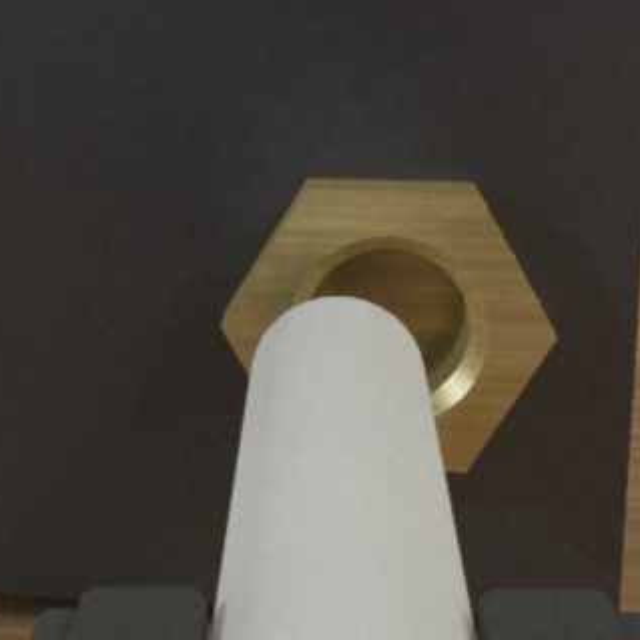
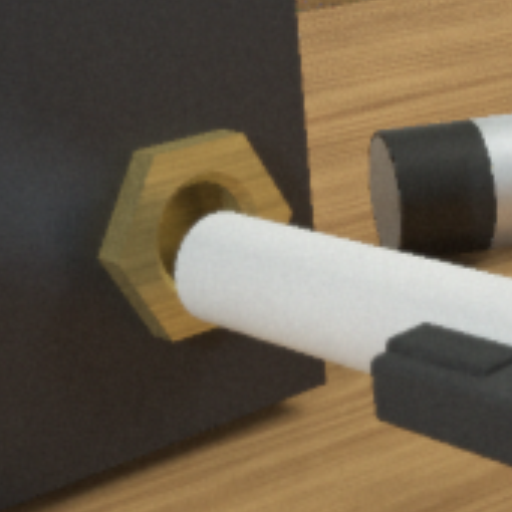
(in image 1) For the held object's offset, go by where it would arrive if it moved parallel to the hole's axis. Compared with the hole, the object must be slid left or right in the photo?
Right
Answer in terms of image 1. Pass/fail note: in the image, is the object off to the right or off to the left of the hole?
Off to the left
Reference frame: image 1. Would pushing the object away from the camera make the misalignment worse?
Yes
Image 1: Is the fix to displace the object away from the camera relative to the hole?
No
